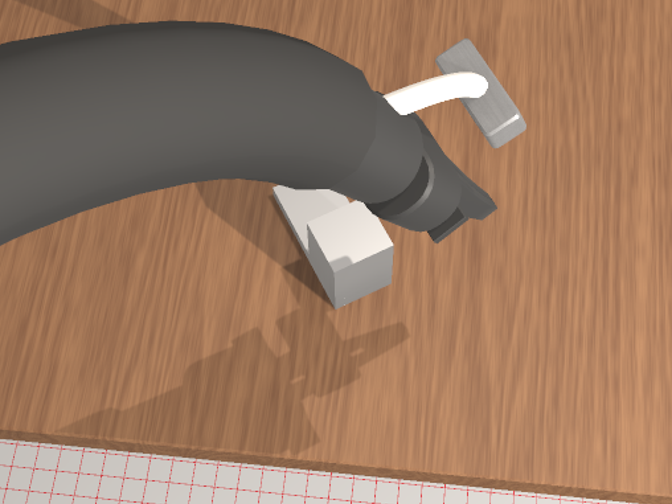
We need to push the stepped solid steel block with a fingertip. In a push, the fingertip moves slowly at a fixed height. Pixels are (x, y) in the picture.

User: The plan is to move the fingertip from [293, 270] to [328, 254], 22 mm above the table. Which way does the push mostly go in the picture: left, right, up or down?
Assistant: right

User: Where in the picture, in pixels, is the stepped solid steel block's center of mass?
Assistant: [342, 244]

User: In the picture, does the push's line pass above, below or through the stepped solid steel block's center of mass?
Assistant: Through it

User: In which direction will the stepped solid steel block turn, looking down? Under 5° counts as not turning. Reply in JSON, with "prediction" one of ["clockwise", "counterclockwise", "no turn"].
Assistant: {"prediction": "no turn"}
